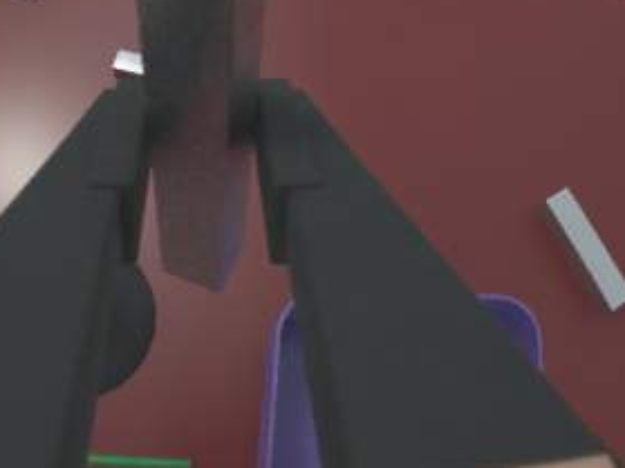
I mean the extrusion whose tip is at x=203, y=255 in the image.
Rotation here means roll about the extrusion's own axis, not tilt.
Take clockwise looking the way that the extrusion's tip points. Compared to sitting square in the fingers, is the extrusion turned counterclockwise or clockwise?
clockwise

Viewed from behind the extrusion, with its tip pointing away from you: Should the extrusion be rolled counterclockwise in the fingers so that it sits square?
yes

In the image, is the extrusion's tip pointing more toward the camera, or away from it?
away

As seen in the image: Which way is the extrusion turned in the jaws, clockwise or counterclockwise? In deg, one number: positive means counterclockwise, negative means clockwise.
-24

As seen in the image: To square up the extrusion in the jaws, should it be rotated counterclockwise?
yes
